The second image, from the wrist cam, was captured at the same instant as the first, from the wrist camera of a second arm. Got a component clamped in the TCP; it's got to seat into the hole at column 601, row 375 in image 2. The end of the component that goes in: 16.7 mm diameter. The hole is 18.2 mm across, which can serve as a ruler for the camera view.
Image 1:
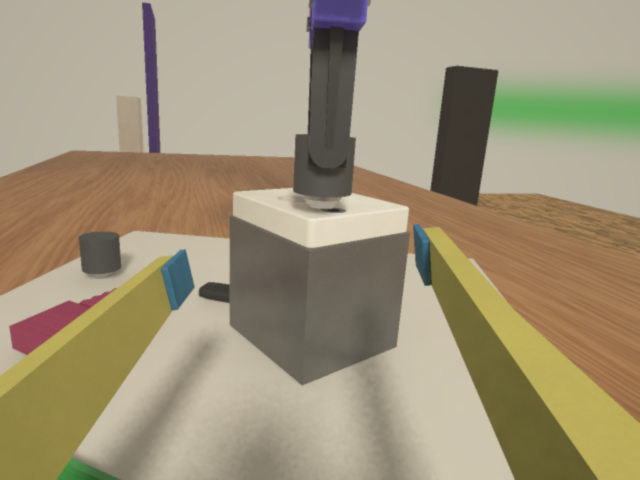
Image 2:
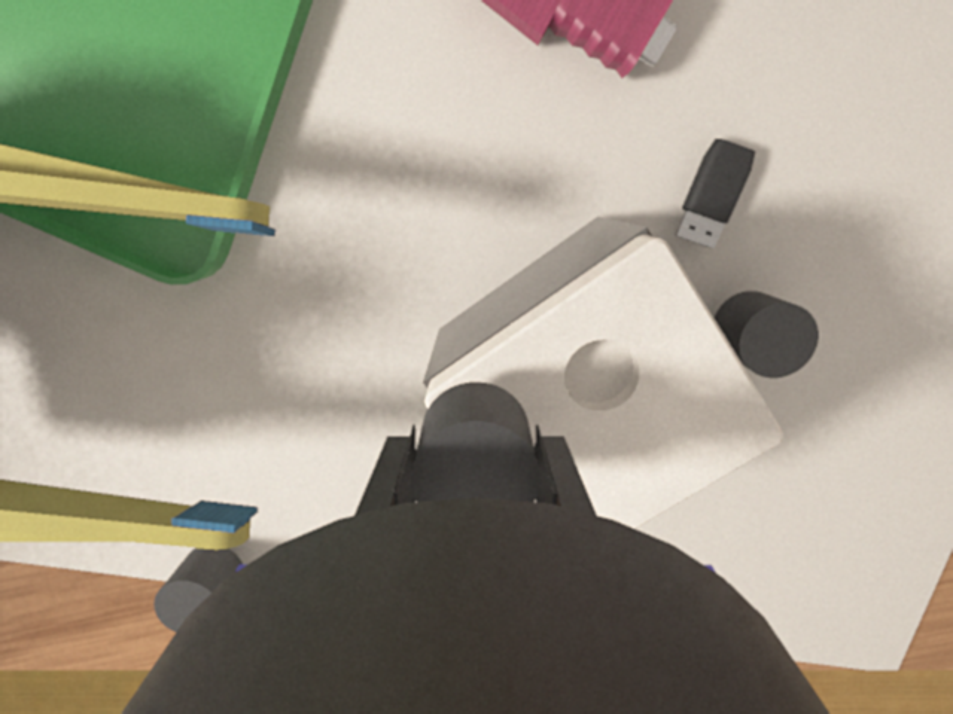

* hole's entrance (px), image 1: [295, 198]
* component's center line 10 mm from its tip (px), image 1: [322, 182]
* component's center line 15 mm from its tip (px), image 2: [475, 449]
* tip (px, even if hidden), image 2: [475, 422]
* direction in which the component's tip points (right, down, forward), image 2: [0.00, -0.29, 0.96]
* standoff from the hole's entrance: 3.0 mm
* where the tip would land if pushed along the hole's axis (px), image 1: [321, 212]
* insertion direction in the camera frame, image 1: [-0.06, 0.96, 0.27]

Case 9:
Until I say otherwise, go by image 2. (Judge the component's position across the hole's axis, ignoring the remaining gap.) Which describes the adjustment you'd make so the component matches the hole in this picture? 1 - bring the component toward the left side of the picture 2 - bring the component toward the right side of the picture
2
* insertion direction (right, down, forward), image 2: [0.01, -0.29, 0.96]

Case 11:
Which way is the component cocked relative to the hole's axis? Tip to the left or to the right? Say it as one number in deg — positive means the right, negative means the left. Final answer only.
-0.5

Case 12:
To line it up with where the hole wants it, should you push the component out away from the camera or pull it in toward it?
Pull in
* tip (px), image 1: [321, 206]
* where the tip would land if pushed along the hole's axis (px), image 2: [475, 418]
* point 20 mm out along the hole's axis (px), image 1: [297, 158]

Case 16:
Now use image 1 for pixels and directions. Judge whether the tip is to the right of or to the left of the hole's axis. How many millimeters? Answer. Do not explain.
right, 12.1 mm

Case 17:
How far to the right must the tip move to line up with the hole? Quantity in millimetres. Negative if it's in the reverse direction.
-12.1
